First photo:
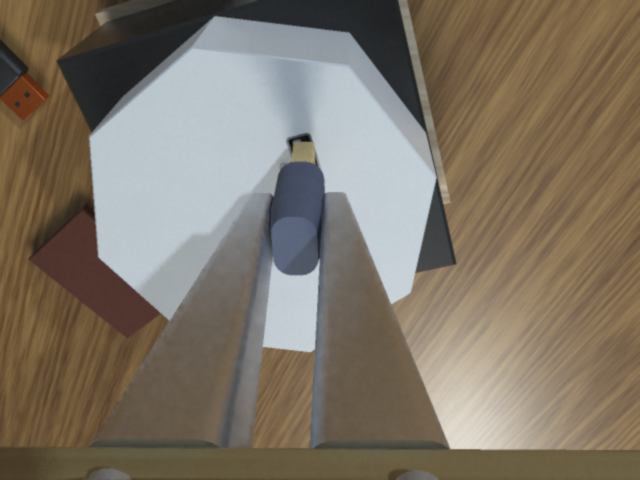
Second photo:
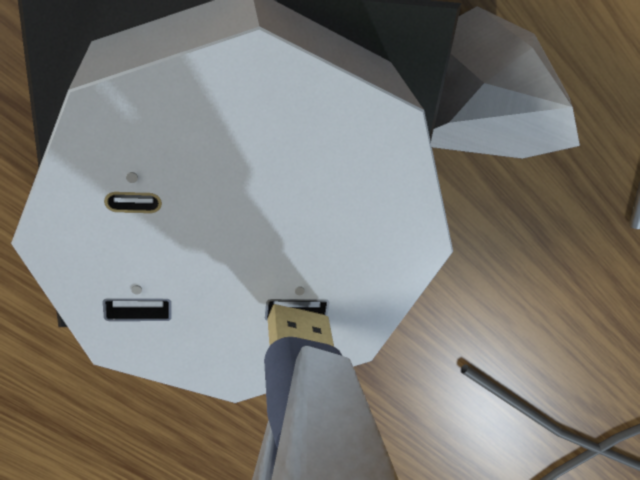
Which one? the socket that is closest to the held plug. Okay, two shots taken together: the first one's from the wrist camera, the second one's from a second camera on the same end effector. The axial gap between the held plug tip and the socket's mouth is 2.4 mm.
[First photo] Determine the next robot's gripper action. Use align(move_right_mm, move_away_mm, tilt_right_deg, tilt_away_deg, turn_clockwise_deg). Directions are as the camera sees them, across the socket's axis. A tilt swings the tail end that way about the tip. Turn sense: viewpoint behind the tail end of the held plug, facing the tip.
align(0.0, -0.1, 0, -2, -15)

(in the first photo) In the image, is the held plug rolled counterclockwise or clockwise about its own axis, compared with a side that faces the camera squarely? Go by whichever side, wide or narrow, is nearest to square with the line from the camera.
counterclockwise
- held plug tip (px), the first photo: (305, 166)
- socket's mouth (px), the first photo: (305, 161)
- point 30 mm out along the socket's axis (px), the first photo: (296, 229)
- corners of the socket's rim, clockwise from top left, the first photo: (287, 139), (308, 134), (323, 182), (303, 187)
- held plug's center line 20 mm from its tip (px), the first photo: (299, 212)
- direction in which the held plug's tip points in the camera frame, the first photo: [0.04, -0.55, 0.84]
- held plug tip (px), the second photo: (298, 317)
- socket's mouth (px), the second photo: (297, 310)
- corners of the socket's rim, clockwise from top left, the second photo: (268, 300), (327, 301), (324, 319), (266, 319)
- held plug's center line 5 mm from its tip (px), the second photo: (300, 333)
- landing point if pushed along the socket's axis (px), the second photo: (296, 310)
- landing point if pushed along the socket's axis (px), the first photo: (306, 161)
